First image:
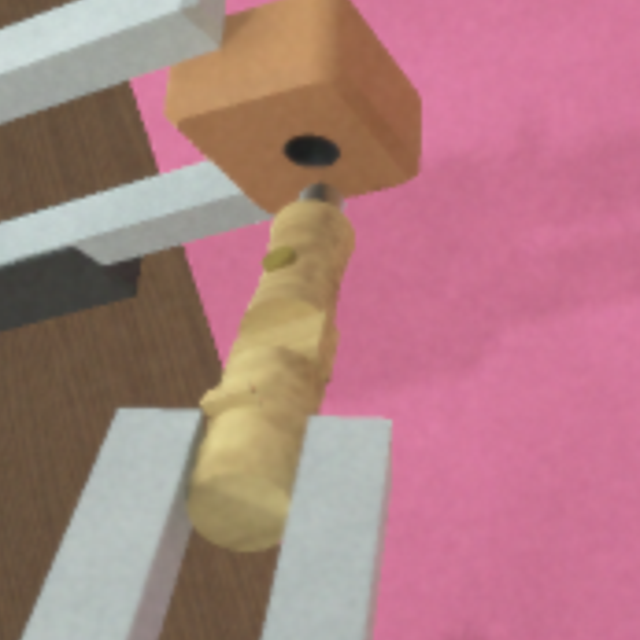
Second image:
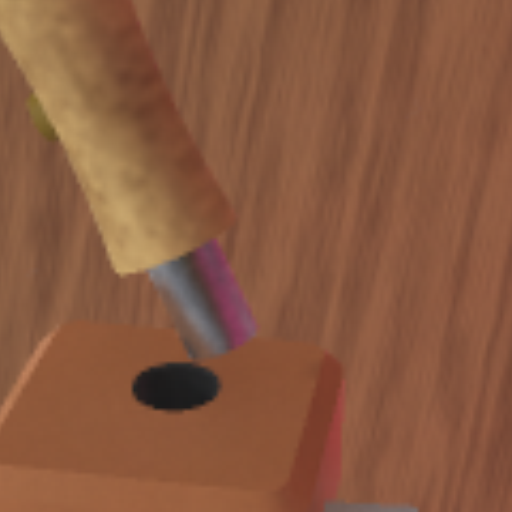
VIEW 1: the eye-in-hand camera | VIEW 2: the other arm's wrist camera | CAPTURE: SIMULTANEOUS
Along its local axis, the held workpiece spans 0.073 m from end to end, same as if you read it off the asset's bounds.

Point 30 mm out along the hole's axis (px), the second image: (164, 110)
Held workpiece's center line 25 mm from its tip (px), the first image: (300, 286)
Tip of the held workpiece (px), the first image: (322, 202)
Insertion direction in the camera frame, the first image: [-0.02, -0.89, 0.46]
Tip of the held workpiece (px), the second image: (224, 343)

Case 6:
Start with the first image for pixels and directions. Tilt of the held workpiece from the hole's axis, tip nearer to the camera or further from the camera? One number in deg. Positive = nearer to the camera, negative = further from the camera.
-27

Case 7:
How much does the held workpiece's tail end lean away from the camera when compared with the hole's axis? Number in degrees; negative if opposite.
-27
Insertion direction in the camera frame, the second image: [-0.06, 0.83, 0.55]
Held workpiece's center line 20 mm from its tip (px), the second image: (135, 158)

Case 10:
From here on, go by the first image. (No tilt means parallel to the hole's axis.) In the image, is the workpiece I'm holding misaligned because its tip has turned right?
Yes

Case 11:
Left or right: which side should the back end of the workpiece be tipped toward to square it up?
Right
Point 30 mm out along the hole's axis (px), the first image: (300, 319)
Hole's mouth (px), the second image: (176, 386)
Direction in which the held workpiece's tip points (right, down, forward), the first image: [0.00, -0.57, 0.82]
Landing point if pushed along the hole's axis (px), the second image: (225, 394)
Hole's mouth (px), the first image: (311, 151)

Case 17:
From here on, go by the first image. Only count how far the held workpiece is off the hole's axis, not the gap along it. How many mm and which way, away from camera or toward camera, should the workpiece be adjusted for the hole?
4.8 mm toward the camera.
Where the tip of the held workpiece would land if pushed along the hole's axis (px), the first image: (324, 170)
